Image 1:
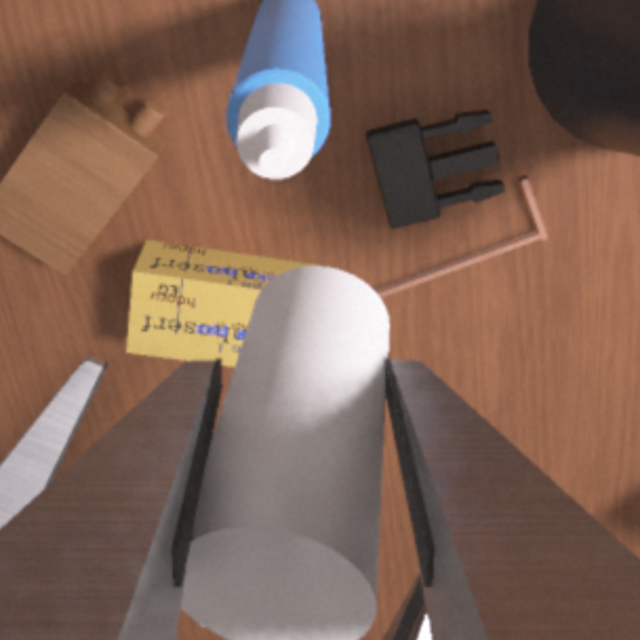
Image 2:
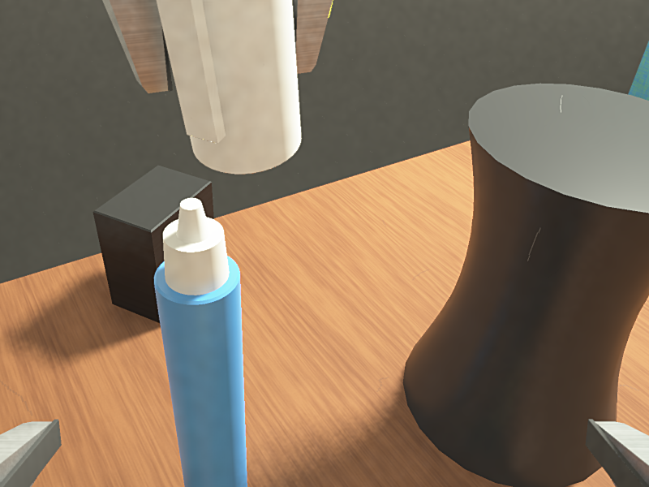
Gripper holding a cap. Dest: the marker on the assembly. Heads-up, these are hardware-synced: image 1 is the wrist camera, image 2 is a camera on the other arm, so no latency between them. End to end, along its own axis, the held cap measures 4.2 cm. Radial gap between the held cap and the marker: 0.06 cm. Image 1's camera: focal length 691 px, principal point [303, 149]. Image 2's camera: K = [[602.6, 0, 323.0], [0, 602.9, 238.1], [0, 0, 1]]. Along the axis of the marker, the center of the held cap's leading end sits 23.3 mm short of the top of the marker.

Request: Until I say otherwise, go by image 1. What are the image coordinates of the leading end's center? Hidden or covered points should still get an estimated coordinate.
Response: [320, 320]
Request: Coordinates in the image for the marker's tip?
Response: [273, 161]
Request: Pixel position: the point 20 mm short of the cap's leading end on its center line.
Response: [302, 424]
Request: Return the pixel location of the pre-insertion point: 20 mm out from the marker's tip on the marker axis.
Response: [267, 214]
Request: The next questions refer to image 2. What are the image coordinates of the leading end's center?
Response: [247, 140]
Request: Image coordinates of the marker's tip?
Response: [190, 203]
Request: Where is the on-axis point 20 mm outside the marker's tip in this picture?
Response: [183, 125]
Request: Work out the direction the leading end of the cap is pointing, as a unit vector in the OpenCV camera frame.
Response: [0.03, 0.71, 0.71]
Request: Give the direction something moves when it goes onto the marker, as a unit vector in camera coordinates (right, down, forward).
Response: [-0.06, 0.80, 0.60]
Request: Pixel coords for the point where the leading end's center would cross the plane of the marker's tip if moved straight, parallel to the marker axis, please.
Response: [249, 236]
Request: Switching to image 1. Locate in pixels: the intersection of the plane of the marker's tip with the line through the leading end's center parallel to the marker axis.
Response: [318, 244]
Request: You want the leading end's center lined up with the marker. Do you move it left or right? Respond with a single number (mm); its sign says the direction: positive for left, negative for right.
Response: +8.5
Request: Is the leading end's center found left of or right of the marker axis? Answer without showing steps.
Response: Right
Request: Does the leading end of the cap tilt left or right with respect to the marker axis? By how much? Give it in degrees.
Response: Right, 8 deg
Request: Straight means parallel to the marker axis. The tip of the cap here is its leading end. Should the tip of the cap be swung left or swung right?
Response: It should be swung left.
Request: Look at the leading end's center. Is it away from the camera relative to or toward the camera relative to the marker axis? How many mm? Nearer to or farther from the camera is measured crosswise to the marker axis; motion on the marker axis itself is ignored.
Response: Away, 16.5 mm
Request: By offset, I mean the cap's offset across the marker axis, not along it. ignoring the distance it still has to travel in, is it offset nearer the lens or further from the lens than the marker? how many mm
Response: further from the lens, 16.5 mm
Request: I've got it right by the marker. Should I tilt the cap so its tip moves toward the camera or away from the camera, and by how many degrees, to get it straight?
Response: Tip away from the camera, 5°
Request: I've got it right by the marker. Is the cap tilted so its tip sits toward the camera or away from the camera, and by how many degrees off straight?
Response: Tip toward the camera, 5°
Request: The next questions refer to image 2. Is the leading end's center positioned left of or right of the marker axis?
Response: Right
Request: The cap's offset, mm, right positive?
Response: 12.5 mm
